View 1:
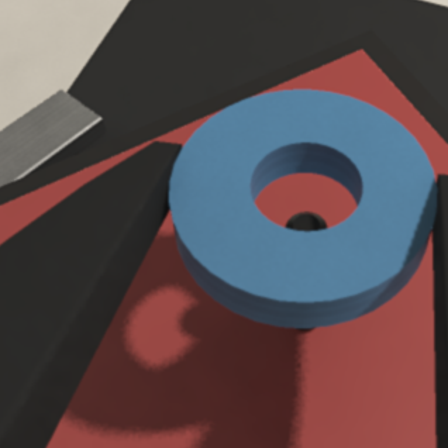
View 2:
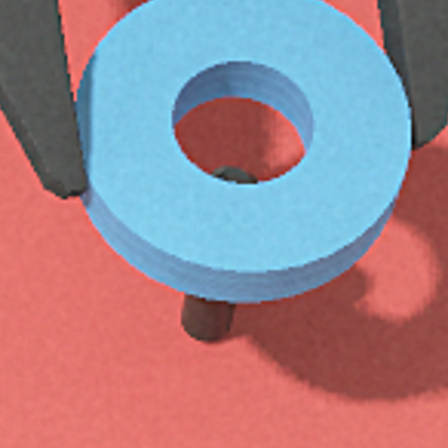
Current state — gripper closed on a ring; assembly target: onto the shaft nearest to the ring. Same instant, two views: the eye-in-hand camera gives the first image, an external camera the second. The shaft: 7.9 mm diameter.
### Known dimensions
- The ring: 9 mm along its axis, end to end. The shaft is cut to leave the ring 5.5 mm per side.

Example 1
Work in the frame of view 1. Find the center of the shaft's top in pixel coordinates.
(306, 225)
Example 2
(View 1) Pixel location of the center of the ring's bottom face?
(305, 214)
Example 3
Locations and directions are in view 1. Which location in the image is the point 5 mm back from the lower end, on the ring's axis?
(306, 198)
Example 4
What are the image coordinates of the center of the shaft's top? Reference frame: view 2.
(233, 183)
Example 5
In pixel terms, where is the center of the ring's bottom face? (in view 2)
(236, 156)
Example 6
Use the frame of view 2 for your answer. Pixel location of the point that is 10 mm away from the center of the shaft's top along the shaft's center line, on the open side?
(242, 142)
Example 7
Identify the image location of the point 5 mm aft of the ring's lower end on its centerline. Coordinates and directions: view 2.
(240, 137)
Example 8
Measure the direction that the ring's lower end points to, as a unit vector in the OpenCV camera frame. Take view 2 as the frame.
[-0.04, 0.39, 0.92]
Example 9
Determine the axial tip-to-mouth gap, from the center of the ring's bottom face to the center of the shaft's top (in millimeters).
5.1 mm
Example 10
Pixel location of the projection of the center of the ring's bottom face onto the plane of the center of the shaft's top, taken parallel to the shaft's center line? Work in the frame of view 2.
(232, 177)
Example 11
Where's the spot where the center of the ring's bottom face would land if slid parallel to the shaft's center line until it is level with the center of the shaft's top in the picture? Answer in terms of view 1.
(305, 229)
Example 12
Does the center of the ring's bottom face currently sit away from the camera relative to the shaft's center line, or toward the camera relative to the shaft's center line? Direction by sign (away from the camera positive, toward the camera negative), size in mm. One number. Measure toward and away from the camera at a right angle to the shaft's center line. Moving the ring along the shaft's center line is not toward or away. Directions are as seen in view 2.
0.9
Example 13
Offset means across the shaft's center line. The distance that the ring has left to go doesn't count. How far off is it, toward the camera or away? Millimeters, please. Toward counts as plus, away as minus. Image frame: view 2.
-0.9 mm
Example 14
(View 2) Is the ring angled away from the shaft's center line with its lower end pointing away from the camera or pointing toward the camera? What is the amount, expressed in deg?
away, 3°
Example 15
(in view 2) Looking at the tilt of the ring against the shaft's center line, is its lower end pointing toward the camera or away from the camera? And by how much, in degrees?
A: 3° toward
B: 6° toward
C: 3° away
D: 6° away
C
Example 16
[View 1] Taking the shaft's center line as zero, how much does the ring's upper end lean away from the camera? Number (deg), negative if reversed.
2
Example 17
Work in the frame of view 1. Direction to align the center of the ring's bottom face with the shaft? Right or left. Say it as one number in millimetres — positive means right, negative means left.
0.1
